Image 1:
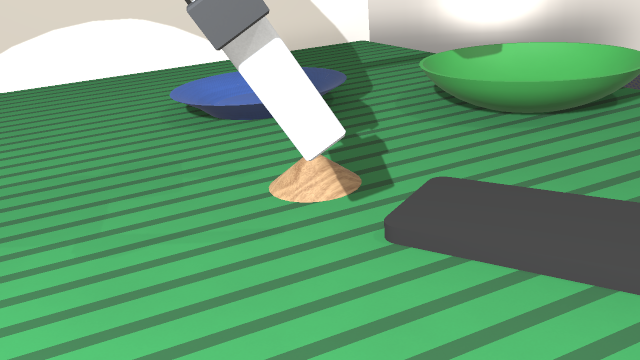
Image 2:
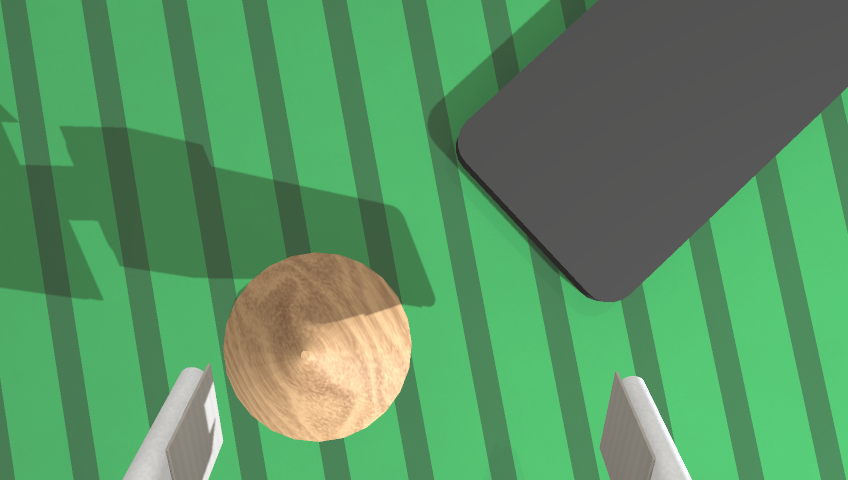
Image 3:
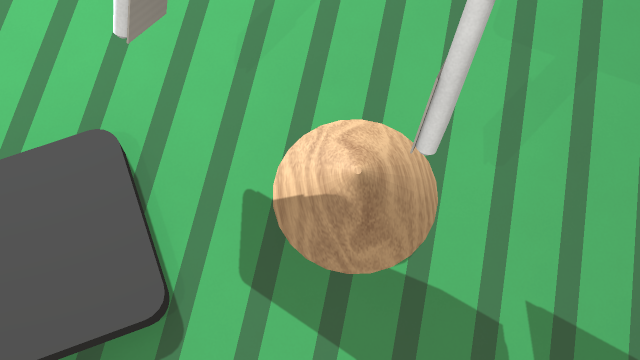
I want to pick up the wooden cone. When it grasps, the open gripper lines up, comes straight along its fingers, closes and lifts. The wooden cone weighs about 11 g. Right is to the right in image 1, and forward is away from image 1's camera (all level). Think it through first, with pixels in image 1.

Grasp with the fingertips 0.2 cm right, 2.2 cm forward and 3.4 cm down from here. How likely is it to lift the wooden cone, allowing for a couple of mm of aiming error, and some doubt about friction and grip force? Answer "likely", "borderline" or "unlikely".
Open fingertips: (300, 147) and (333, 195)
Their height above the table: 1.2 cm
Way in: clear.
The fingers overlap it by 0.7 cm from their tips.
They meet a corner or a slope.
That's too steep for friction to hold.
Answer: unlikely
